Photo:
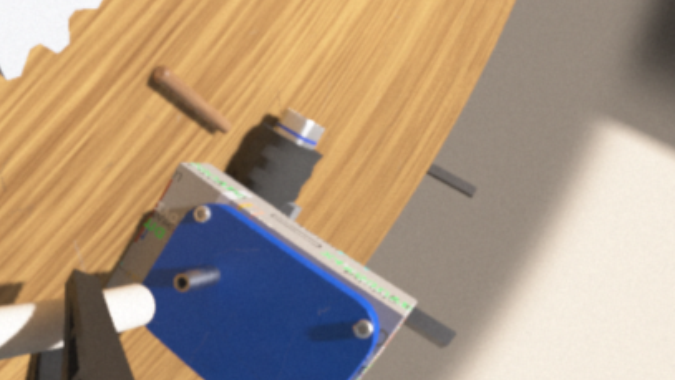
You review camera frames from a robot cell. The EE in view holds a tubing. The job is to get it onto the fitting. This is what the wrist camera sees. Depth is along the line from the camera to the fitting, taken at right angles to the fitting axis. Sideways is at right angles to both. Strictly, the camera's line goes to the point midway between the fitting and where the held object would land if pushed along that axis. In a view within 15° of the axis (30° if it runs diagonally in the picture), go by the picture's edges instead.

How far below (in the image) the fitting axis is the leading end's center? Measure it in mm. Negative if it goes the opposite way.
2.7
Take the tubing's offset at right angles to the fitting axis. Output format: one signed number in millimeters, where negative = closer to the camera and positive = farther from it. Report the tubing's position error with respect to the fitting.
-2.0
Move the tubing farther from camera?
Yes
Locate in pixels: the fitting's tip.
(181, 282)
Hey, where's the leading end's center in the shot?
(136, 304)
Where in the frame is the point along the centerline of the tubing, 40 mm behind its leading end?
(9, 331)
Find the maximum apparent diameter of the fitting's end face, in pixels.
18 px
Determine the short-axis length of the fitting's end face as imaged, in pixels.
16 px
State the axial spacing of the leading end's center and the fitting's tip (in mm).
24.7 mm
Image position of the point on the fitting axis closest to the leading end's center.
(127, 295)
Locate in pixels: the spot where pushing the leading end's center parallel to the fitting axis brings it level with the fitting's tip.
(190, 290)
